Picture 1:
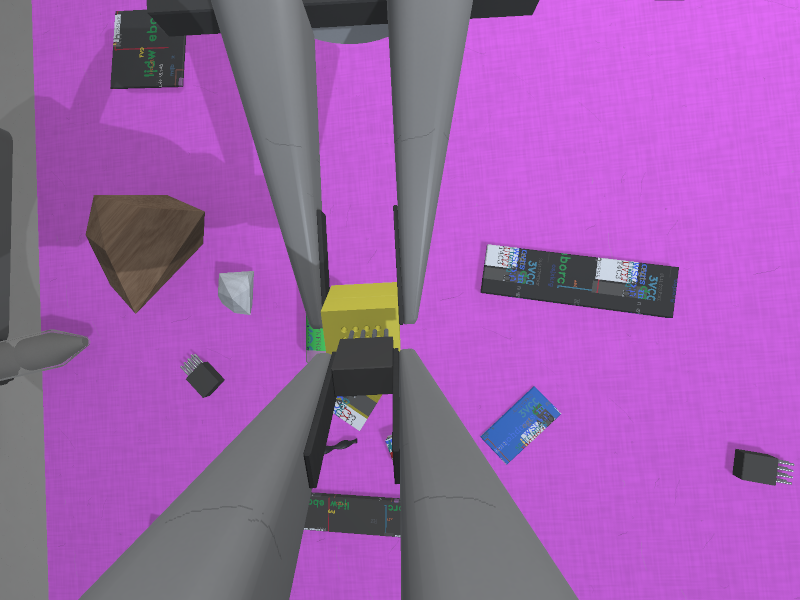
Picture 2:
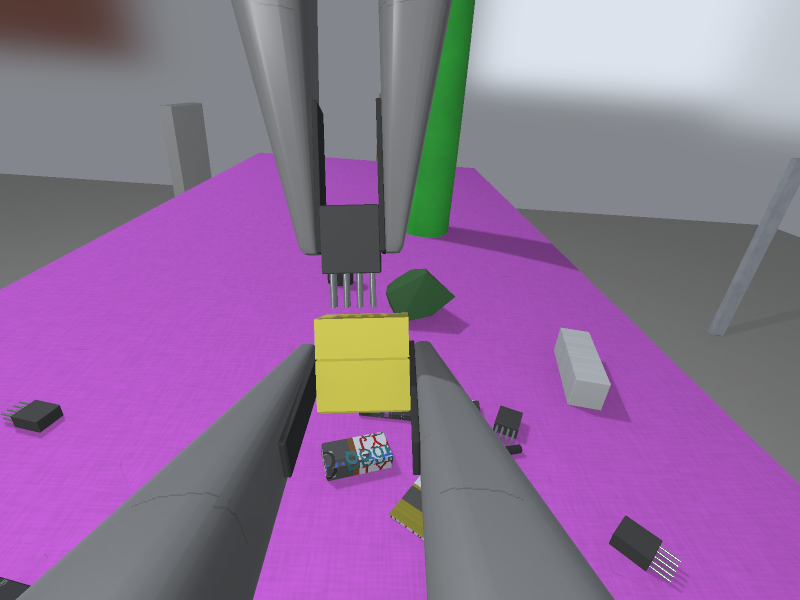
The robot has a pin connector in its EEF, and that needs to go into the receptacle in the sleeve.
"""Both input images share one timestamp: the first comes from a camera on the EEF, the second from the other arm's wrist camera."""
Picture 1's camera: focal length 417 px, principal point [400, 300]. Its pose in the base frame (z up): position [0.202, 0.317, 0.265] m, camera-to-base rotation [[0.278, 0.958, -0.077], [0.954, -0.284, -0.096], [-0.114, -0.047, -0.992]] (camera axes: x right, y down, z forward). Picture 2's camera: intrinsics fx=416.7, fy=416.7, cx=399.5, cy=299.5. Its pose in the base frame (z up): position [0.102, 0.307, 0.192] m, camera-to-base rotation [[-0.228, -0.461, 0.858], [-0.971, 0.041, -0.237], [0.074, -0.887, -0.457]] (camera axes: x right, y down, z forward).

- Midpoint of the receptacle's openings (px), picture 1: [361, 333]
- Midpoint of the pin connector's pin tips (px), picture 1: [369, 336]
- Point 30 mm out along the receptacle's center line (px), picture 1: [352, 388]
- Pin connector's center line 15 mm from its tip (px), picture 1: [366, 359]
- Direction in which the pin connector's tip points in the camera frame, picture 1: [-0.01, -0.34, 0.94]
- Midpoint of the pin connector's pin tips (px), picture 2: [353, 307]
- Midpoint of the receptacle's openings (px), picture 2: [364, 315]
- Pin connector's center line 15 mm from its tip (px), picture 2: [352, 251]
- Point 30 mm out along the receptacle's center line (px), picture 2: [361, 203]
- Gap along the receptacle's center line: 2.4 mm
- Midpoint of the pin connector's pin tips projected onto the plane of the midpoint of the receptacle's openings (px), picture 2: [354, 316]
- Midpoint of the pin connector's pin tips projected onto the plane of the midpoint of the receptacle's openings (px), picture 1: [370, 333]

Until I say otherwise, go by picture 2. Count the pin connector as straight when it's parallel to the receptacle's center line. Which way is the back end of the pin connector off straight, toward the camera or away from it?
Toward the camera, by 2°.

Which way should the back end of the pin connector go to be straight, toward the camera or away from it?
Away from the camera, by 2°.

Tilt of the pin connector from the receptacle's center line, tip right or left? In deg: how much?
0°

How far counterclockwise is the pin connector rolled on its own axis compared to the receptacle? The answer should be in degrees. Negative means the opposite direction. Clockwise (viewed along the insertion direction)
0

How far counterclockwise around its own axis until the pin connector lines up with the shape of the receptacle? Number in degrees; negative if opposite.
0

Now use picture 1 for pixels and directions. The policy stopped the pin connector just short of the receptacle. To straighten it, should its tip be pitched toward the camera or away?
Its tip should be pitched toward the camera.

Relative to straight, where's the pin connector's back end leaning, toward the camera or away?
It's leaning toward the camera.

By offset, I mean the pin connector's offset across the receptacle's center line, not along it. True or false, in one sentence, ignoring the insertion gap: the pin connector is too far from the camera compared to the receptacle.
False, it is not too far from the camera.
